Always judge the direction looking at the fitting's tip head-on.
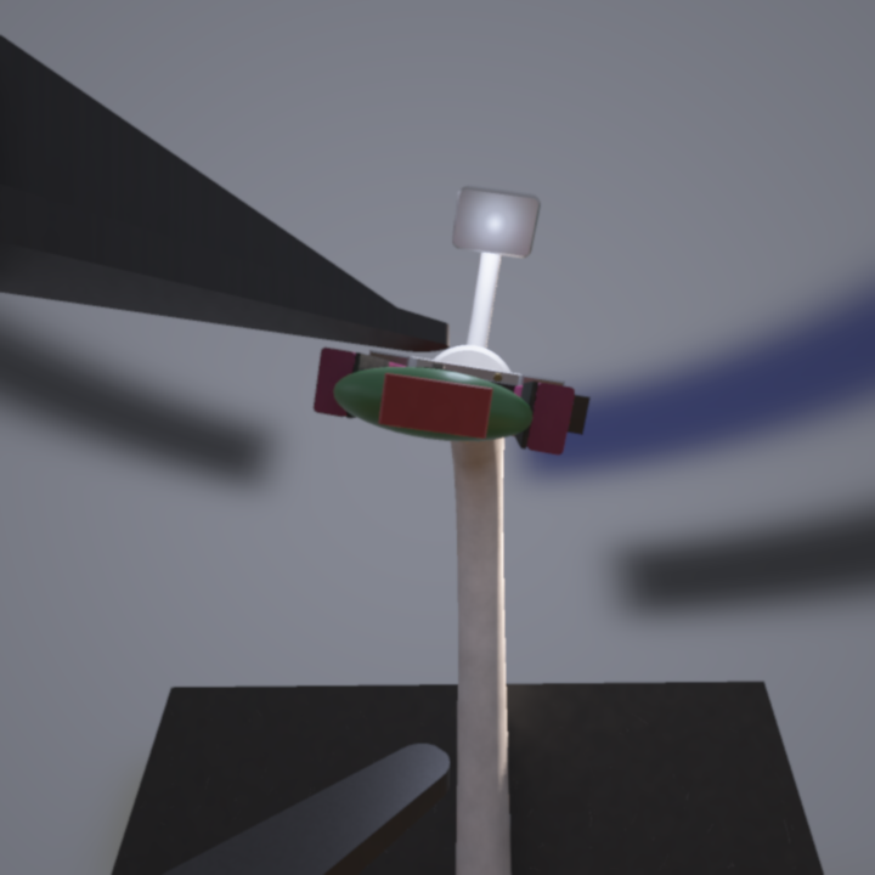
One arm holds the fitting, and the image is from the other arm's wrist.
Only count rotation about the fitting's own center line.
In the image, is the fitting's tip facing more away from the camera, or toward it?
toward
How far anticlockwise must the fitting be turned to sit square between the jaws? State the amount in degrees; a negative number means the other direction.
-2
